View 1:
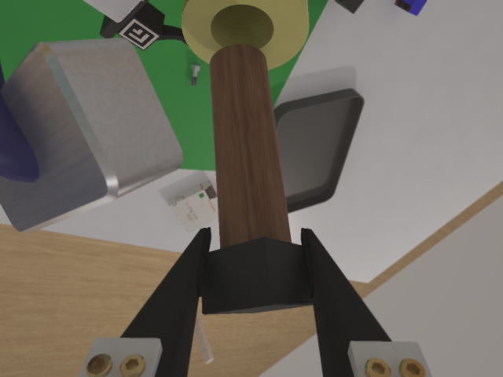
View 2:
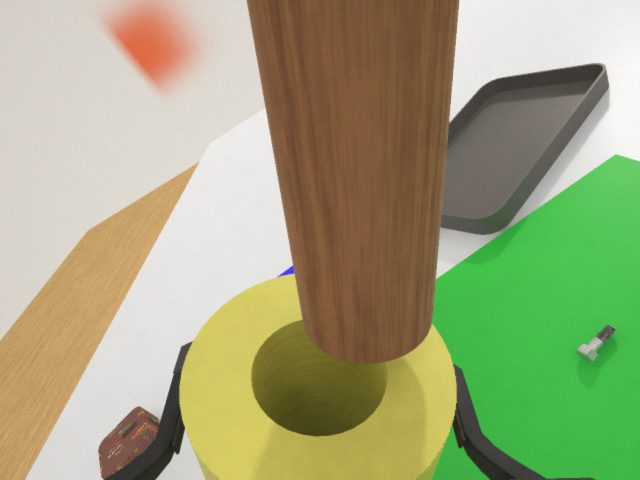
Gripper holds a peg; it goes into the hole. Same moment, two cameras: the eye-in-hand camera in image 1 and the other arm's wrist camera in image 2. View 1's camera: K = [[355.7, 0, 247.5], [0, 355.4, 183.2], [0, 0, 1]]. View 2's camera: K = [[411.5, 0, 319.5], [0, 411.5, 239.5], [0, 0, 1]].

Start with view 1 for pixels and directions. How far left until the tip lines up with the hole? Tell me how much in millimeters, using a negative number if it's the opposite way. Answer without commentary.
-2
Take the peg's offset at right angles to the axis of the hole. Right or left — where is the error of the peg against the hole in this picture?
Left
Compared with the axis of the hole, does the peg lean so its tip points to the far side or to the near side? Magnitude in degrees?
Far side, 2 degrees
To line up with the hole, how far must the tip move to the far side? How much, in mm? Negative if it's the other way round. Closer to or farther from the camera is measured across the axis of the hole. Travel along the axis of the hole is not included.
-14
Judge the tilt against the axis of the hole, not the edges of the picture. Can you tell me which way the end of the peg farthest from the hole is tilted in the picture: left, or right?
Right
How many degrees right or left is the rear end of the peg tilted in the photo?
6° right.
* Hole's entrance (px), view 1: (242, 30)
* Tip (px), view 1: (238, 65)
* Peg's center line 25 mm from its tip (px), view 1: (242, 104)
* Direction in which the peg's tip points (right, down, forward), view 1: [-0.09, -0.92, 0.38]
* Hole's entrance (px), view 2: (319, 369)
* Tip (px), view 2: (366, 310)
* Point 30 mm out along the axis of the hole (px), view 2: (318, 275)
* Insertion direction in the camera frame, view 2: [0.00, 0.79, 0.61]
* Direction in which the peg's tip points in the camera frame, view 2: [0.10, 0.81, 0.58]
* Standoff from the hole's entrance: 10 mm
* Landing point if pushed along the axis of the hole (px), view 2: (363, 337)
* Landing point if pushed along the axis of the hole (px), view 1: (238, 50)
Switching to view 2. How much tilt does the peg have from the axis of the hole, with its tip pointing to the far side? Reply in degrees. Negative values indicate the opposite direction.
-2
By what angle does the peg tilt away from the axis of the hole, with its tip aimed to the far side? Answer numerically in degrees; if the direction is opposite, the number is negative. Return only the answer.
-2
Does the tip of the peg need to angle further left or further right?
Further left
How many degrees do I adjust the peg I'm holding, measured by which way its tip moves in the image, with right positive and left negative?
-6°
